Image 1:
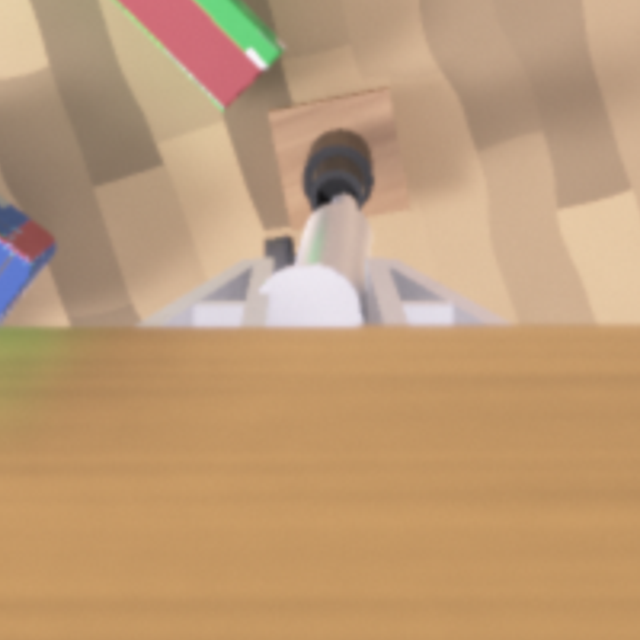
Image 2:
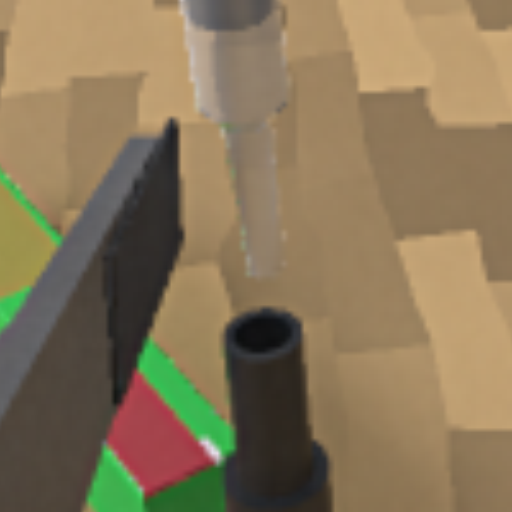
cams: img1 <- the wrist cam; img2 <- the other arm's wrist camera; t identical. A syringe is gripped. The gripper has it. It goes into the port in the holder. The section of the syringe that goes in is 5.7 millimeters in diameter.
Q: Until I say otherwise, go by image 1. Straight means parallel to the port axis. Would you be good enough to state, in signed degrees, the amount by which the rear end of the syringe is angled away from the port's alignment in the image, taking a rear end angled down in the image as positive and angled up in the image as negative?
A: +1.9°
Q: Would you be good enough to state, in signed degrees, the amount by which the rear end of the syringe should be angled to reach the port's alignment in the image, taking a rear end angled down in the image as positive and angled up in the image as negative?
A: -1.9°
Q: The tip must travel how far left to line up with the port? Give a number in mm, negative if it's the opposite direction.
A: 1.4
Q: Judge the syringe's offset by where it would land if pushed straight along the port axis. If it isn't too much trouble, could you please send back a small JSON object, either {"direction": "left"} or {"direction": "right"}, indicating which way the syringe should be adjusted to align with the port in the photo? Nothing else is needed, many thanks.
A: {"direction": "left"}
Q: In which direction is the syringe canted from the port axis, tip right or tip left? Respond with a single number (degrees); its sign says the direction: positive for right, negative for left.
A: 1.5
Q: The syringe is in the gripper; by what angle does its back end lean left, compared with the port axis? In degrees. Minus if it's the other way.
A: 1.5
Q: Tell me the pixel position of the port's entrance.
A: (336, 197)
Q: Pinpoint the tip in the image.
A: (343, 207)
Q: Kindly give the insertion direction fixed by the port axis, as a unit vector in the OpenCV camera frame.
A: [0.01, -0.19, 0.98]
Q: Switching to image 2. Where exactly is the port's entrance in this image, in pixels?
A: (262, 333)
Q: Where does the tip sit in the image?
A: (267, 267)
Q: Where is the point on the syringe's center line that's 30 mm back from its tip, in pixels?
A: (237, 54)
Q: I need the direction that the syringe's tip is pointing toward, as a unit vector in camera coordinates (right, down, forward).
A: [0.05, 0.87, 0.48]
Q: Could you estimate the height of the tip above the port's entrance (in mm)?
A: 10.3 mm
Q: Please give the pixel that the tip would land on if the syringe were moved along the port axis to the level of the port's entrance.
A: (273, 334)
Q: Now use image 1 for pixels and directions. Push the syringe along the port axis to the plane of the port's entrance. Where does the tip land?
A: (344, 198)
